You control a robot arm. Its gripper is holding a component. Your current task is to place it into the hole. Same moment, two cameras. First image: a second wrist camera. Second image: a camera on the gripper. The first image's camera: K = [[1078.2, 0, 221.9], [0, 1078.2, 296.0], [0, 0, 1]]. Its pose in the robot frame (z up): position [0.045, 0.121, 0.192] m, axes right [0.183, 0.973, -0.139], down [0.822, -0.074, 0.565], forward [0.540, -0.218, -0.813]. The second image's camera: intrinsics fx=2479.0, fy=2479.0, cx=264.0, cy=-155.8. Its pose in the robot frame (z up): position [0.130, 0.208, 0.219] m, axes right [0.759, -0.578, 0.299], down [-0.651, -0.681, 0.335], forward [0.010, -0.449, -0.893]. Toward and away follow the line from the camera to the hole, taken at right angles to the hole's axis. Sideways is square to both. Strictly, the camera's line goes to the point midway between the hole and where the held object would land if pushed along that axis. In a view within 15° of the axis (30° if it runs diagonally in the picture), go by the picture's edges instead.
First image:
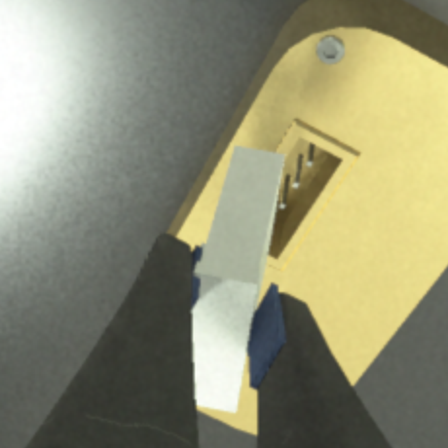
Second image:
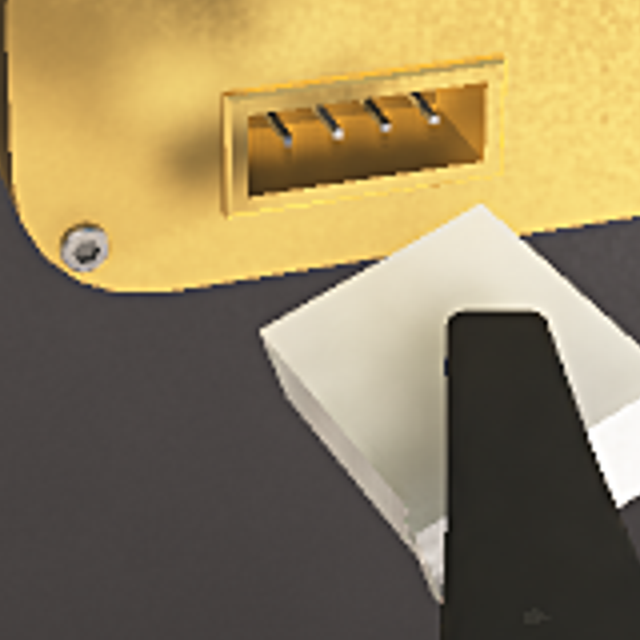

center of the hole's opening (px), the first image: [288, 200]
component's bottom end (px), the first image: [251, 208]
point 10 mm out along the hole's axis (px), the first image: [281, 235]
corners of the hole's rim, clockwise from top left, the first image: [299, 136], [343, 159], [277, 260], [236, 239]
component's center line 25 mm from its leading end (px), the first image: [220, 329]
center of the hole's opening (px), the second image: [368, 139]
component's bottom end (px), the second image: [382, 298]
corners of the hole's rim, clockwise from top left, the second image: [247, 115], [487, 81], [484, 161], [248, 197]
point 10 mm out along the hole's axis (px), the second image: [412, 196]
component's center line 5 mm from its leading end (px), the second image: [412, 328]
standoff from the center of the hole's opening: 13.5 mm
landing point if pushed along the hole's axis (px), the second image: [326, 215]
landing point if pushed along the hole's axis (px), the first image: [261, 163]

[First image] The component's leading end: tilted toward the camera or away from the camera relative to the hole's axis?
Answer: toward

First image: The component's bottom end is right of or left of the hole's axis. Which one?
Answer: left

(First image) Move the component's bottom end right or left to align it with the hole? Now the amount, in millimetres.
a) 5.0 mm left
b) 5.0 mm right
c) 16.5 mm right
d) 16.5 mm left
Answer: b

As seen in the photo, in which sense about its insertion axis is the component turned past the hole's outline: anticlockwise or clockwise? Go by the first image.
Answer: anticlockwise

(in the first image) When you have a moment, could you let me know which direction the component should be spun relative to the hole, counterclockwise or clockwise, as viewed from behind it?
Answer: Clockwise

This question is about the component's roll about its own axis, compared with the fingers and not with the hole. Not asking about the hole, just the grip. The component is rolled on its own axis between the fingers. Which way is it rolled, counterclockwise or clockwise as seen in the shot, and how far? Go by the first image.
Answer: Counterclockwise, 19.6°

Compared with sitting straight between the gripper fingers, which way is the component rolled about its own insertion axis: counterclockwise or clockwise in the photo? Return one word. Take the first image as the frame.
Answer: counterclockwise

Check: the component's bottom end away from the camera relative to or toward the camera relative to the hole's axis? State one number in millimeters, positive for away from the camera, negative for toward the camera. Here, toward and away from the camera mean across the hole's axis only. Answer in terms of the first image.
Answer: -5.3

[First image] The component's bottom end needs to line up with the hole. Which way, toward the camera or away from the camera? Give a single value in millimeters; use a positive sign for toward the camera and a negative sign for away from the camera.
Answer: -5.3

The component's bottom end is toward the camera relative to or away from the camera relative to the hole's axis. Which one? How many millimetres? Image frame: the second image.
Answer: away, 3.5 mm

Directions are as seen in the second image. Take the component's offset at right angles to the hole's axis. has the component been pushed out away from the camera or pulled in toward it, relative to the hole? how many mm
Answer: pushed out away from the camera, 3.5 mm

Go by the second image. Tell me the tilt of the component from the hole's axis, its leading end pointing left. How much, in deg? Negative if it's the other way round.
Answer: 5.7

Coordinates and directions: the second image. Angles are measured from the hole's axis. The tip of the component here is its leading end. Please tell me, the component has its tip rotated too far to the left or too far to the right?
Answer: Too far to the left.
